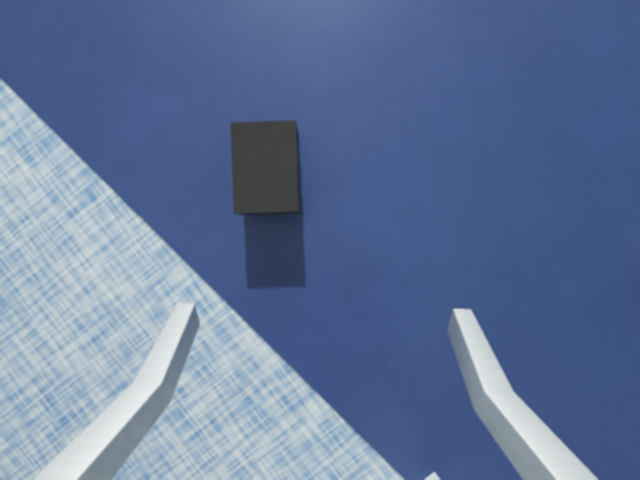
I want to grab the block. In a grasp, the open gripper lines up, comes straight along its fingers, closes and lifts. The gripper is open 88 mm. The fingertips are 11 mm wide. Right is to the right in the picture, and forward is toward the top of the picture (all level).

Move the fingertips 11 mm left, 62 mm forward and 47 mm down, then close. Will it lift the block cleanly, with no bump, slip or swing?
Yes
